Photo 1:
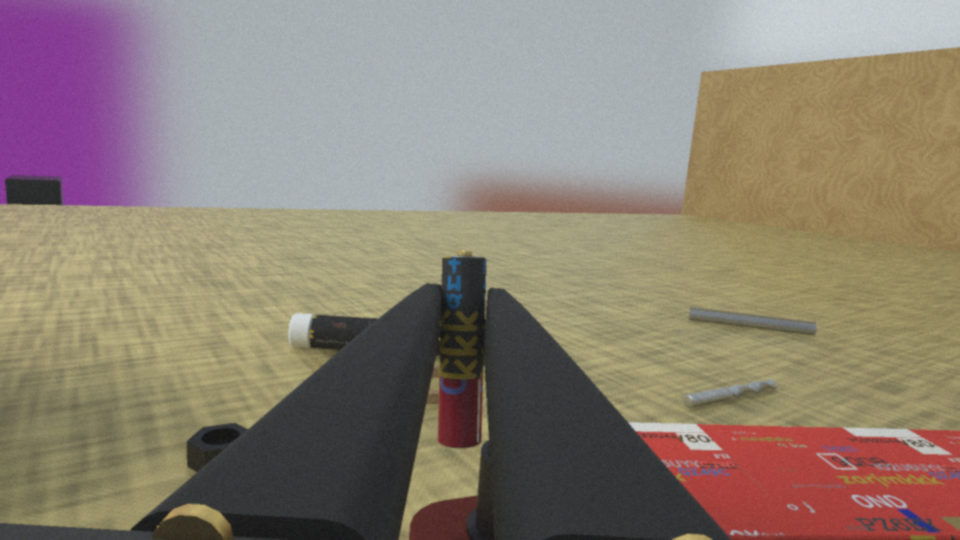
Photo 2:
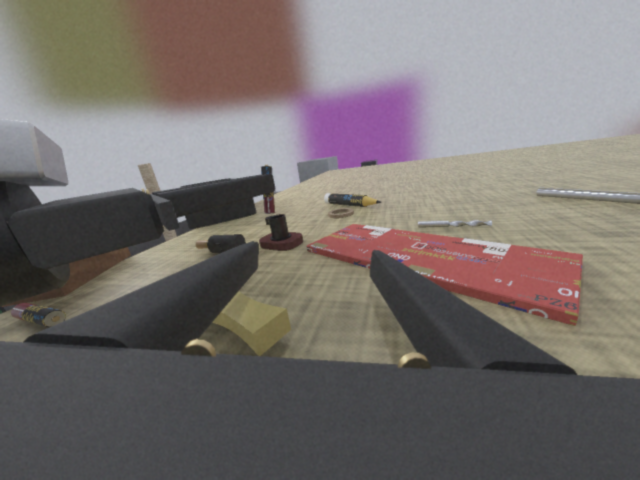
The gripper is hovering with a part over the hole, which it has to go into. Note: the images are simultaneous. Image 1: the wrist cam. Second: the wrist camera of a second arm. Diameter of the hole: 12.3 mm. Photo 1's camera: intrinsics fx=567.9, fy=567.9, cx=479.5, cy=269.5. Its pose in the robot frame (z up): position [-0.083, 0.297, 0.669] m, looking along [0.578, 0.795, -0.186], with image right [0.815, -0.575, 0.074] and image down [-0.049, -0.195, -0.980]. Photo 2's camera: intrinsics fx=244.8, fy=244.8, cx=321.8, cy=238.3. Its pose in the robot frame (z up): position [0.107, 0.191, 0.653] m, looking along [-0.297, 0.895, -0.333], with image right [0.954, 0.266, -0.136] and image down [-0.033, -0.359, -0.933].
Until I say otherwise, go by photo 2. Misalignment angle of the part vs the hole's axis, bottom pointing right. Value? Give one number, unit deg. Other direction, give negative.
-8
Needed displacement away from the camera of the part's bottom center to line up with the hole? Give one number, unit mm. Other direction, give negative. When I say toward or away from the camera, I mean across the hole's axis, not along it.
-12.1
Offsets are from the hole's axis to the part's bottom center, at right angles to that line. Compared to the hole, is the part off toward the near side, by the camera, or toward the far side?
Toward the far side, 12.1 mm.
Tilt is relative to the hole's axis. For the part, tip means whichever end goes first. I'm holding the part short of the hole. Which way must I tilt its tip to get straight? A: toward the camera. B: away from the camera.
B
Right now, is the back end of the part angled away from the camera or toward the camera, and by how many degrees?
Away from the camera, 7 degrees
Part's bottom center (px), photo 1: [459, 441]
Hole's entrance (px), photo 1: [515, 452]
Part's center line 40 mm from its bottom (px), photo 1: [464, 273]
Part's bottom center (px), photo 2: [269, 213]
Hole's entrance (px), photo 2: [276, 216]
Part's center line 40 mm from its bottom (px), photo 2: [266, 170]
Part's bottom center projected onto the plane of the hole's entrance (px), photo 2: [270, 214]
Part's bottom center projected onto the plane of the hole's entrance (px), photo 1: [459, 447]
